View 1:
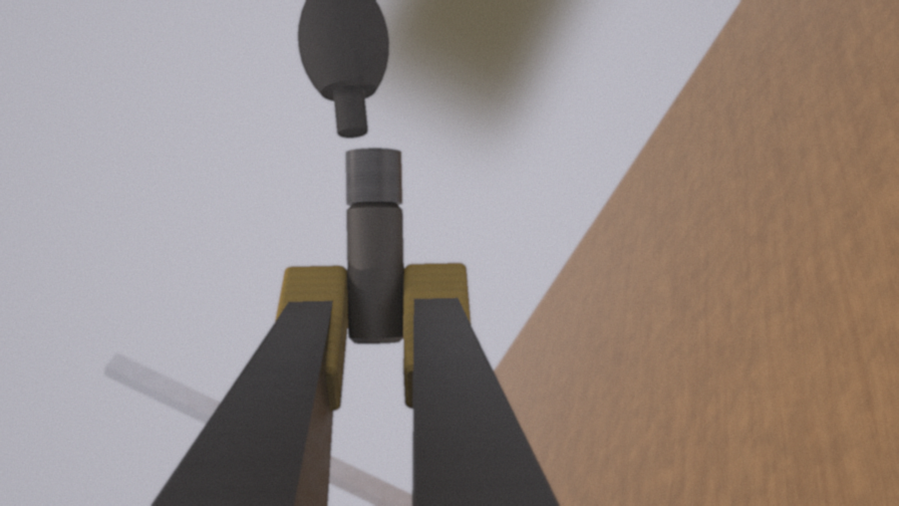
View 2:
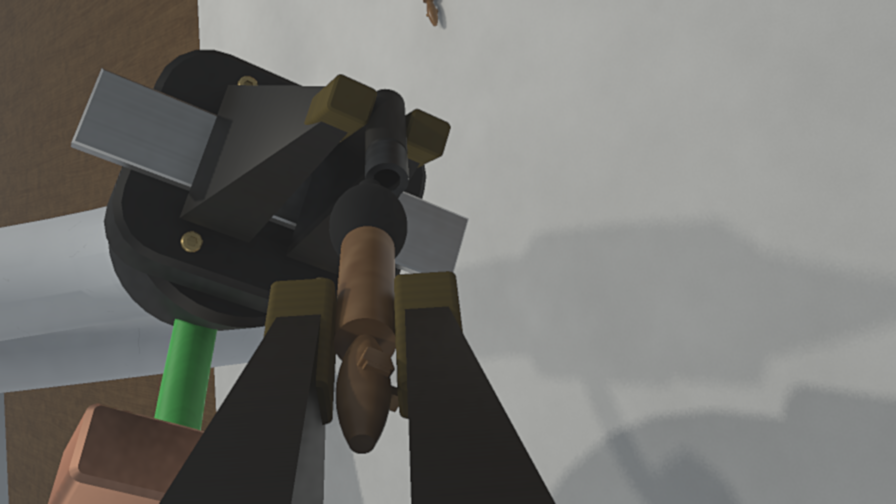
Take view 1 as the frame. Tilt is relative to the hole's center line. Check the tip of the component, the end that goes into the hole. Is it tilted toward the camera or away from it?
Toward the camera
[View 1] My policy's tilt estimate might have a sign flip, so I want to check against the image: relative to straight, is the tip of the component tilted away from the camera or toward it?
The tip is tilted toward the camera.
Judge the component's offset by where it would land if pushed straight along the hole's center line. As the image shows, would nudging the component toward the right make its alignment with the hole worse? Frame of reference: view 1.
No
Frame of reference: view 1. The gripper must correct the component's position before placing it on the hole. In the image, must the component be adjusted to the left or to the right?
To the right
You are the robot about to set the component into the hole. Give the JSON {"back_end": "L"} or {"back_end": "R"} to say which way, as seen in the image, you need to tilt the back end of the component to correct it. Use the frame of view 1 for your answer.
{"back_end": "R"}
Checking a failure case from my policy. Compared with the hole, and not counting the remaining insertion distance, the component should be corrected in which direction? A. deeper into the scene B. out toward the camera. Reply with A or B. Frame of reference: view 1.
A
